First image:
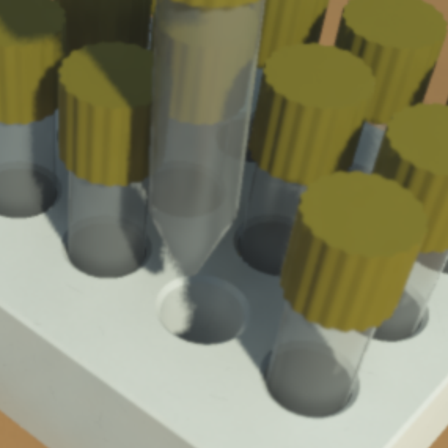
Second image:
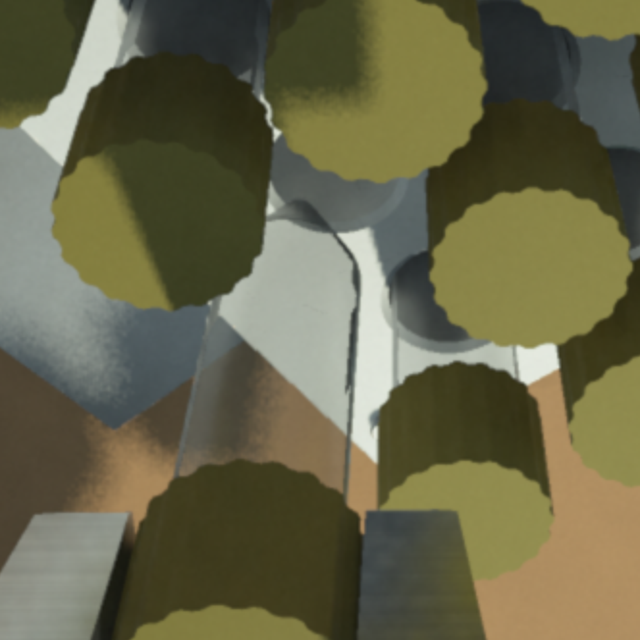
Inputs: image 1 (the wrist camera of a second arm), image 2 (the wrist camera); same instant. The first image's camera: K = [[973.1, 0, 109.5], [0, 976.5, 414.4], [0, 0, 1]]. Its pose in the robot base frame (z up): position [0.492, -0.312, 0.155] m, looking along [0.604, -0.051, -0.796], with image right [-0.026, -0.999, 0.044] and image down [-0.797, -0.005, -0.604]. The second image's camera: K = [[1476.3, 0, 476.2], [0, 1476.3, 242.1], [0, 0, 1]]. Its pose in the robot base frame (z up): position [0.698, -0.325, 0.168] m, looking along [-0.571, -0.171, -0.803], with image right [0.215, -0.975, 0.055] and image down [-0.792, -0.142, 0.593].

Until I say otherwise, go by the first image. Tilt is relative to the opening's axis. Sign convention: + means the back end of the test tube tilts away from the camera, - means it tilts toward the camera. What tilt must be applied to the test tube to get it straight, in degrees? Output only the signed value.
-3
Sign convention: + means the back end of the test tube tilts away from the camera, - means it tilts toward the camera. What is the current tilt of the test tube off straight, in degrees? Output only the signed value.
+3
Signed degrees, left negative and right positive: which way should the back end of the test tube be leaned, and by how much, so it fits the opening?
+3°
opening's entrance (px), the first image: (202, 309)
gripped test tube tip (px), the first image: (188, 268)
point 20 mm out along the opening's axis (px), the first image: (218, 221)
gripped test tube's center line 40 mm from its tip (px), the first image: (206, 41)
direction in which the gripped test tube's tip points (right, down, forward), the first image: [0.00, 0.65, 0.76]
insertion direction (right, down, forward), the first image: [-0.04, 0.60, 0.80]
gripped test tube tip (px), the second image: (298, 213)
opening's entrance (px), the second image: (334, 173)
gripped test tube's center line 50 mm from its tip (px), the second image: (251, 554)
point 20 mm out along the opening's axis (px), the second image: (329, 284)
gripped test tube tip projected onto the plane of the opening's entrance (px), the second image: (302, 165)
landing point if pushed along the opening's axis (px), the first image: (182, 307)
